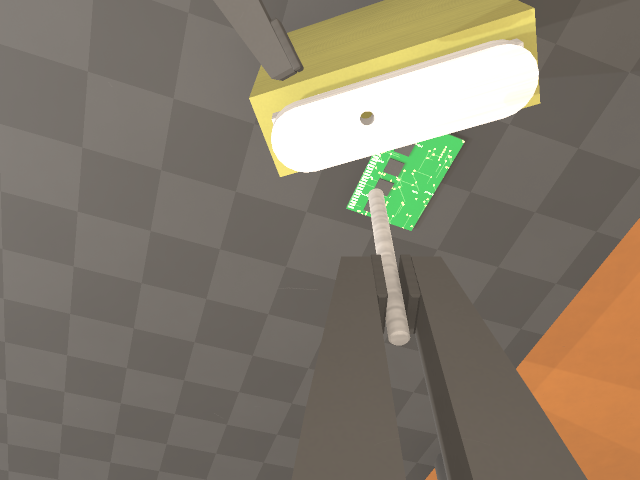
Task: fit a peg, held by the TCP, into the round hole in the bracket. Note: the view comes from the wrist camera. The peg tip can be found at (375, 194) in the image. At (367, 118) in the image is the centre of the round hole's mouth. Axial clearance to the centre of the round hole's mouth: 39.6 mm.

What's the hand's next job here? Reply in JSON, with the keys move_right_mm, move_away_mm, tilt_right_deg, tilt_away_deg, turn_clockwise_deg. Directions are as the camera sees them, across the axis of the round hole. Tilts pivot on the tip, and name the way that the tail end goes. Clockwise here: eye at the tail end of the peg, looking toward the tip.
{"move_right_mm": 2.3, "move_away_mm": -6.5, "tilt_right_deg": 1, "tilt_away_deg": -4, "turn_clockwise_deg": 0}
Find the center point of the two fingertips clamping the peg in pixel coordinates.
(388, 272)
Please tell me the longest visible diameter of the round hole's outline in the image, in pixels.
15
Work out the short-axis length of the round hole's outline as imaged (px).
14
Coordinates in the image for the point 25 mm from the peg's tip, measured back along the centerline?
(385, 253)
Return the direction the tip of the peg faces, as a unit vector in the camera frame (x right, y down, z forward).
[0.00, -0.62, 0.78]
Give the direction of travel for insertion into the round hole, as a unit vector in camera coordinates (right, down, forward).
[0.00, -0.56, 0.83]
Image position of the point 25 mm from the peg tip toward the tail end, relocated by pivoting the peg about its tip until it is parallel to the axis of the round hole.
(386, 246)
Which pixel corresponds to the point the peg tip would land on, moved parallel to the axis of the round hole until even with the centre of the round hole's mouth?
(364, 138)
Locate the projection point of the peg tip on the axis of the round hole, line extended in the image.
(379, 171)
